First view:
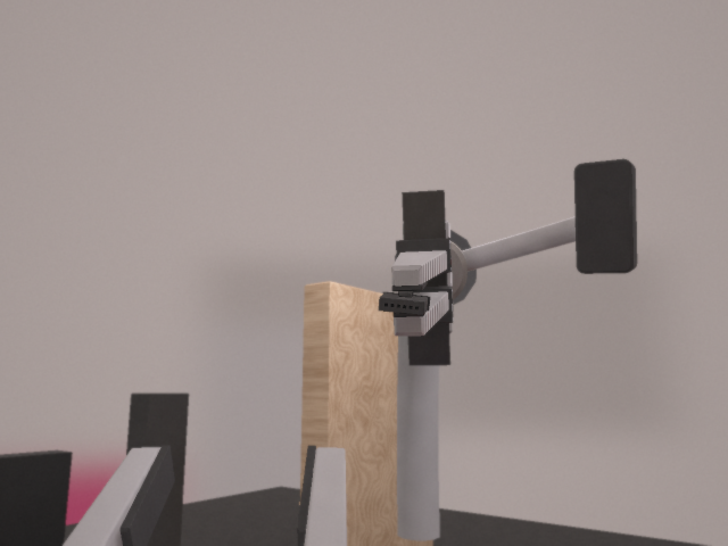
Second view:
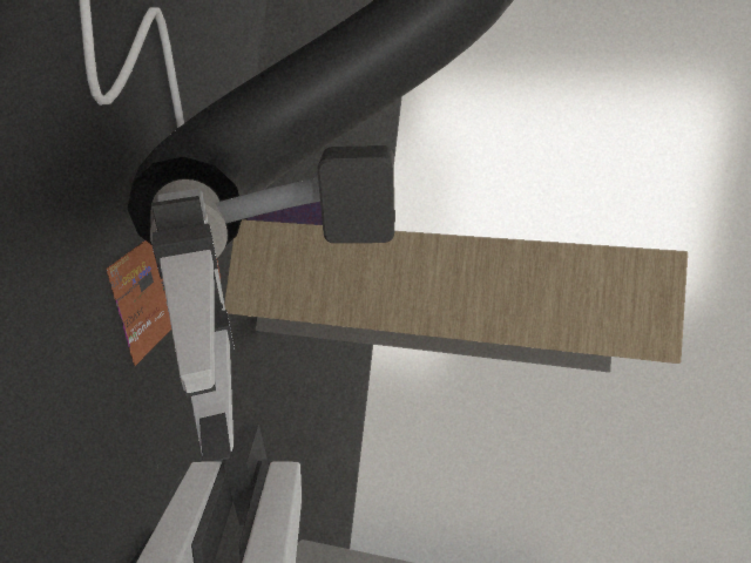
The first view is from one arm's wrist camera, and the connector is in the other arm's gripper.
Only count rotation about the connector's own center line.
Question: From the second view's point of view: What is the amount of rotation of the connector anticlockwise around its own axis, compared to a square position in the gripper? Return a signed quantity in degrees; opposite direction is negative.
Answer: 7
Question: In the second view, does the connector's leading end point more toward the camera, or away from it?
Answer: away
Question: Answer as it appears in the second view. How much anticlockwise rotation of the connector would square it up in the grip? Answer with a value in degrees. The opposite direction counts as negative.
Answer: -7
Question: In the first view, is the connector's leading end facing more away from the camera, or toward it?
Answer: toward
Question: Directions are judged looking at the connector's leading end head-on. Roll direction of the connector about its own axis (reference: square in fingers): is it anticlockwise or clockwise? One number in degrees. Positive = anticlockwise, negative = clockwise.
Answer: -7
